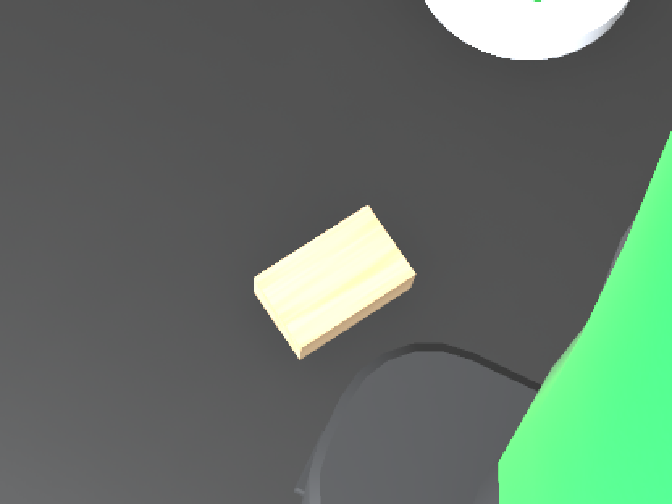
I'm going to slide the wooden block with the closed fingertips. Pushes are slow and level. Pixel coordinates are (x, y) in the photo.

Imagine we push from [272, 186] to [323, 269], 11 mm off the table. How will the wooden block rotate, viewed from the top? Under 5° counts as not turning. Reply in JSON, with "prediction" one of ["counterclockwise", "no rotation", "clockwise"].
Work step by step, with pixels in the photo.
In the photo, it goes mostly down.
The center of mass is at [333, 283].
The push's line passes through the center of mass.
Pushing down, through the center of mass, slides it with almost no turn.
Answer: {"prediction": "no rotation"}
